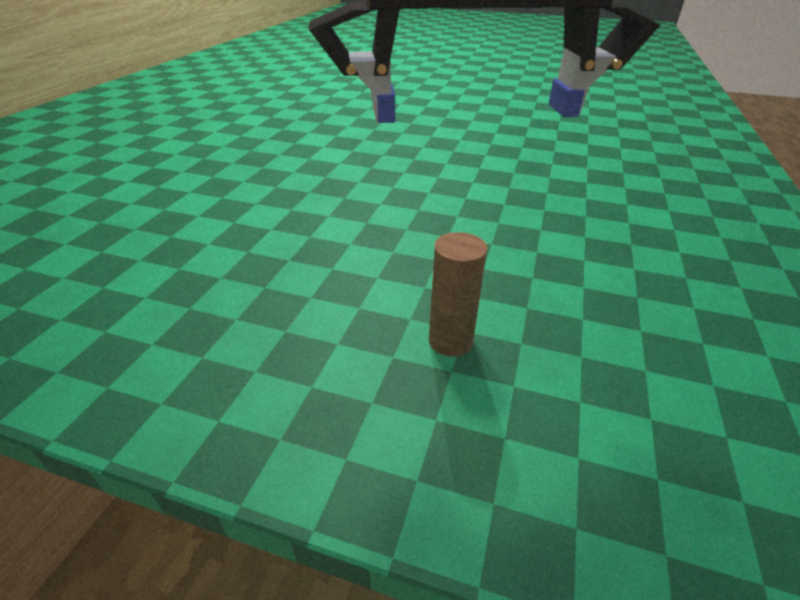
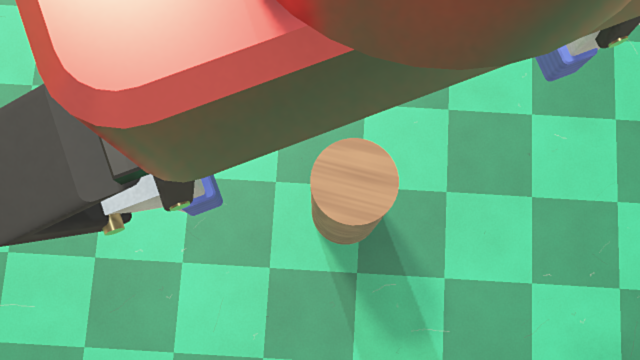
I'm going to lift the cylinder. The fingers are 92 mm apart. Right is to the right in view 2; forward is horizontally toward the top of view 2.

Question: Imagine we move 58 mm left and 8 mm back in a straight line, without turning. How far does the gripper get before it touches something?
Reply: All the way
